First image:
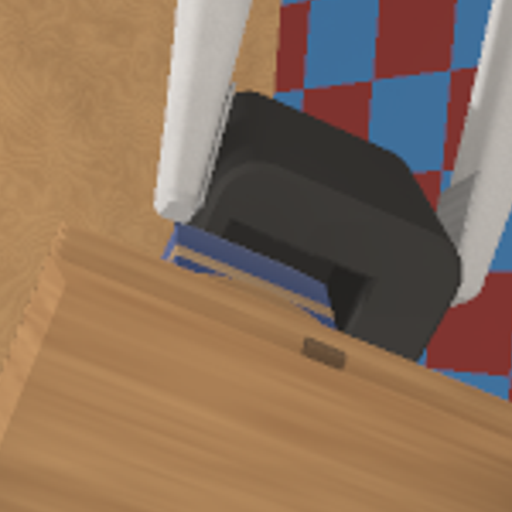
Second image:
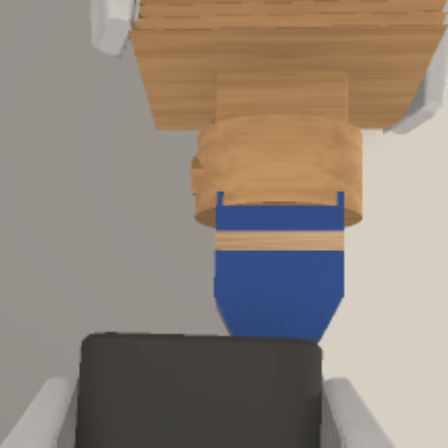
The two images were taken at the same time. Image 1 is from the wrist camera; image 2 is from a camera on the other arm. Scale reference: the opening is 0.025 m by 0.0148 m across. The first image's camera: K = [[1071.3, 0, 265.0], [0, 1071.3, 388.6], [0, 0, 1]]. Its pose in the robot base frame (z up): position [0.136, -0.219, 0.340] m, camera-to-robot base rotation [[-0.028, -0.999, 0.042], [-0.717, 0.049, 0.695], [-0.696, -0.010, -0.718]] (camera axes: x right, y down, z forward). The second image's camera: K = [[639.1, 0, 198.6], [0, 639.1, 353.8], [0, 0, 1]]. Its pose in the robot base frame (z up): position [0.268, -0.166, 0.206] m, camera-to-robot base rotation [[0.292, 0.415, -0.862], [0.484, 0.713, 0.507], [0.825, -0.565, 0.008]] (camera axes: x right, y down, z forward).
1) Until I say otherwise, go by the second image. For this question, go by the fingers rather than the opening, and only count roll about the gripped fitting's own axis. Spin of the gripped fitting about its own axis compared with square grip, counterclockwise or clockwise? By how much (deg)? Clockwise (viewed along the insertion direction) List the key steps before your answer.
Across its tip, its midline runs from (233, 340) to (318, 342)
Square in the fingers, that would run from (237, 338) to (313, 345)
So it's rolled about 24° clockwise
So: 24° clockwise
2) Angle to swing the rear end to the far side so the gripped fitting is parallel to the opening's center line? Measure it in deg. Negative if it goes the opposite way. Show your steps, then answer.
Tip at (276, 341)
50 mm back along its center line: (279, 107)
If it were straight, that would be at (281, 105)
The difference has a component of 1.4 px to the far side
At about 2.44 px/mm, that's 1.4 / 2.44 = 0.6 mm
Its rear end leans asin(0.6 / 50) = 1° that way, so its tip points to the near side
So: -1
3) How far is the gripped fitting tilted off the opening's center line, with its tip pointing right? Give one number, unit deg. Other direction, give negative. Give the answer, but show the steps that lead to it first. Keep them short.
Tip at (276, 341)
50 mm back along its center line: (279, 107)
If it were straight, that would be at (281, 105)
The difference has a component of 2.4 px left
At about 4.79 px/mm, that's 2.4 / 4.79 = 0.5 mm
Its rear end leans asin(0.5 / 50) = 1° that way, so its tip points right
So: 1
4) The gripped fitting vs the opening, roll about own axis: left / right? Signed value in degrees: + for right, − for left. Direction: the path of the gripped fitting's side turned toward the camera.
-1
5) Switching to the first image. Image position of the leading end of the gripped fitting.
(231, 274)
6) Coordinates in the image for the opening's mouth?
(284, 292)
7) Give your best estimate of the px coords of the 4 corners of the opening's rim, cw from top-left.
(232, 224), (372, 282), (332, 356), (196, 303)
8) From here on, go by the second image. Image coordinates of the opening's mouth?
(227, 349)
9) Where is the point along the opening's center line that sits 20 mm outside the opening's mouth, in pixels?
(231, 252)
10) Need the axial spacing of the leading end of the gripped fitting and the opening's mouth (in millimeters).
1.8
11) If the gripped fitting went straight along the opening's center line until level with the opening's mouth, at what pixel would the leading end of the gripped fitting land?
(275, 350)
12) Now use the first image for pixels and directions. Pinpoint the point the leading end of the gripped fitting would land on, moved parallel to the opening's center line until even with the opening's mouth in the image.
(231, 270)
